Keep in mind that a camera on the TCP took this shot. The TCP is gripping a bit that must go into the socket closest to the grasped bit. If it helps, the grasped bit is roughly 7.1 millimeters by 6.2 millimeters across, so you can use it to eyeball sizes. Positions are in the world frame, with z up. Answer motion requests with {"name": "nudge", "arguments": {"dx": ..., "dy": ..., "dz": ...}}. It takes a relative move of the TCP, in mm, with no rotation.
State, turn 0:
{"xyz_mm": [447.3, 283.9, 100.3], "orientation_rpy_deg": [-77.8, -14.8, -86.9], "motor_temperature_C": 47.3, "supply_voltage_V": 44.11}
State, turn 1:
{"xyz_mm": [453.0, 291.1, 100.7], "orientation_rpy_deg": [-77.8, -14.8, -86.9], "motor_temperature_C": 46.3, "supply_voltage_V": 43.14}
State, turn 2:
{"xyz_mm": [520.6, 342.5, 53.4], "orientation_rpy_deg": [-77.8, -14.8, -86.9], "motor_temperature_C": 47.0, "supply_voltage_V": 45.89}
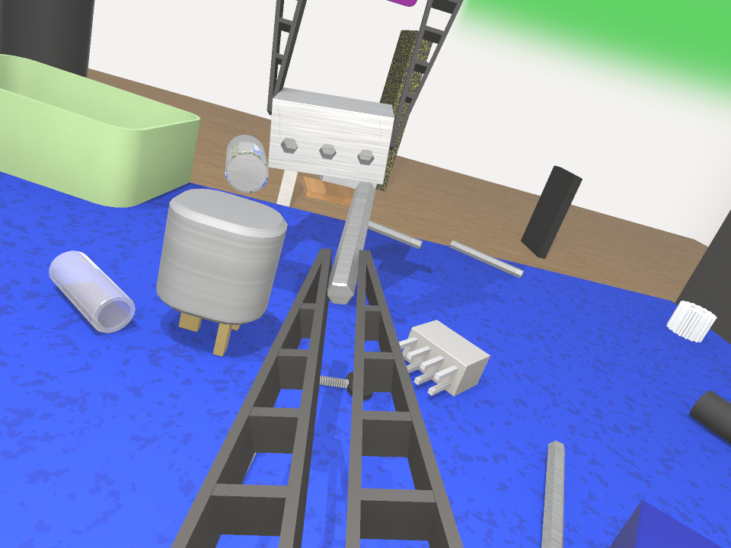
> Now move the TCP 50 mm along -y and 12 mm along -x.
{"name": "nudge", "arguments": {"dx": -12.0, "dy": -50.0, "dz": 0.0}}
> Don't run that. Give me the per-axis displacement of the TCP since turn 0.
[73.3, 58.6, -46.9]
